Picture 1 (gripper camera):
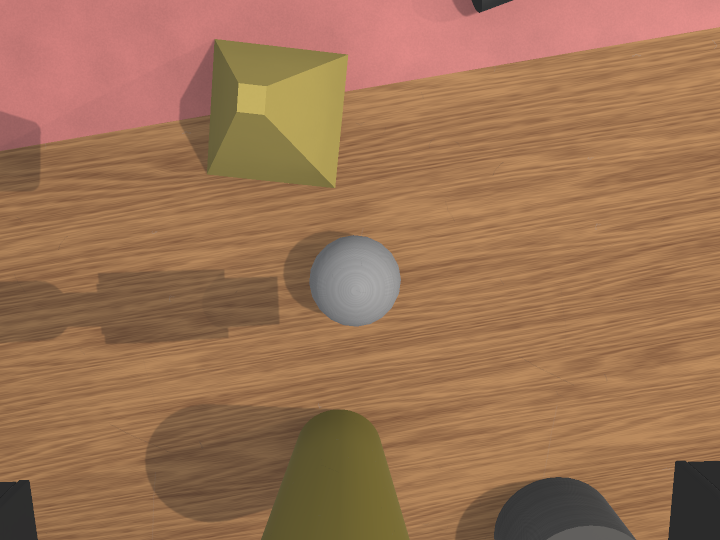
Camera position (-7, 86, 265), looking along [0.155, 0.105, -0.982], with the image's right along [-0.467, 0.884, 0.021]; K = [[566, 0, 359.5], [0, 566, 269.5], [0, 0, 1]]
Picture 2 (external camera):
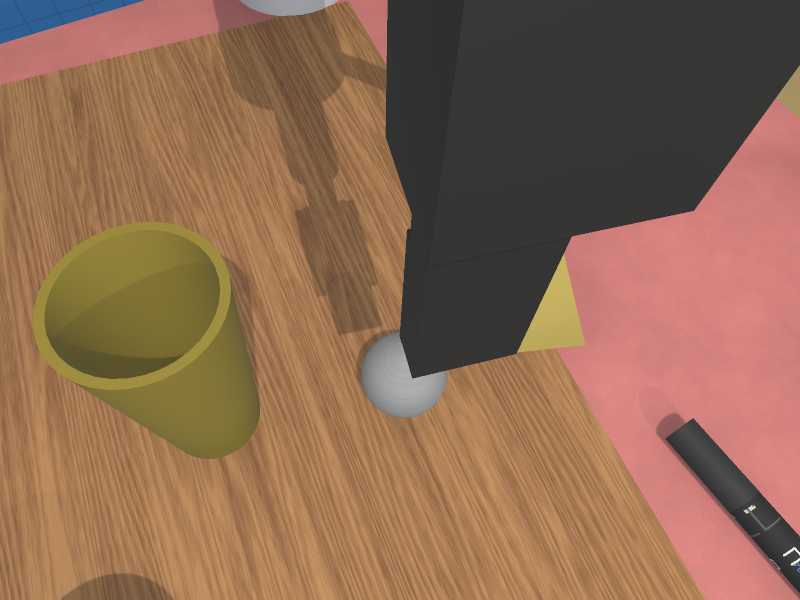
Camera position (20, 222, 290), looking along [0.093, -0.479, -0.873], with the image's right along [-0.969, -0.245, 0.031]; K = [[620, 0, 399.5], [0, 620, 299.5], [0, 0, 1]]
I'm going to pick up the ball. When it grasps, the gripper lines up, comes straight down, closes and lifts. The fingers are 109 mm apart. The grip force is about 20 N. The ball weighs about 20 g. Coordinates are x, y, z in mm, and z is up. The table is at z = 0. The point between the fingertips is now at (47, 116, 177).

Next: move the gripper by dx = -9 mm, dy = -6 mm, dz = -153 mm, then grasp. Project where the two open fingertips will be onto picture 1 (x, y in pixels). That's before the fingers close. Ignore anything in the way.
(223, 284) and (473, 278)

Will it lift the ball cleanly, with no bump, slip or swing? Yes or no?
Yes

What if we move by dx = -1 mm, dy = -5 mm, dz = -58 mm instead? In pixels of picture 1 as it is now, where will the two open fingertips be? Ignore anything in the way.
(135, 387) and (536, 376)

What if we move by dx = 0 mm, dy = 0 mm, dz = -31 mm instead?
(109, 446) and (592, 432)
